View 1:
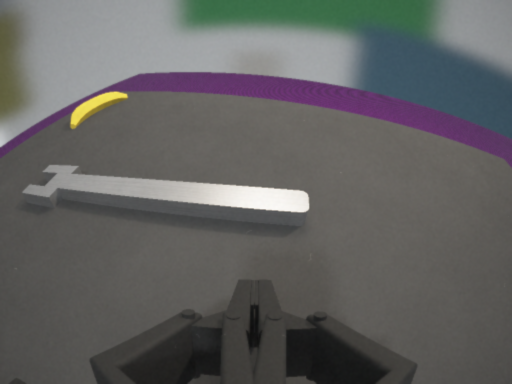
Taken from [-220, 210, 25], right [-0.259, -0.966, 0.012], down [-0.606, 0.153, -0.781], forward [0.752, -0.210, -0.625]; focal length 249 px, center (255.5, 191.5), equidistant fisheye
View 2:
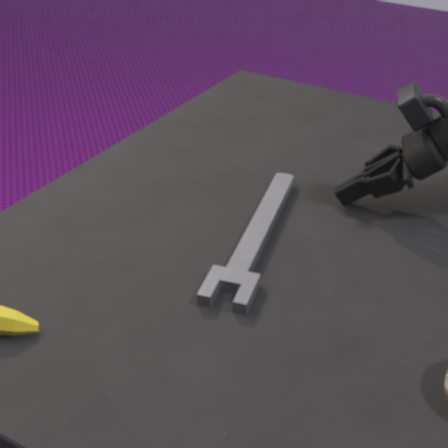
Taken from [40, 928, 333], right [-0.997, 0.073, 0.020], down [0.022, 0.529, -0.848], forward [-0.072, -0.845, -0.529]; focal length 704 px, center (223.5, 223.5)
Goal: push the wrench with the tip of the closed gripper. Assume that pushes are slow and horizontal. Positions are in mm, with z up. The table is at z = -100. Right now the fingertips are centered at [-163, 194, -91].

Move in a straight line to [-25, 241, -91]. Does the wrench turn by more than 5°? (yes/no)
yes

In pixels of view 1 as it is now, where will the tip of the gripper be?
[164, 167]

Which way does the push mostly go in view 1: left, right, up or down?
up
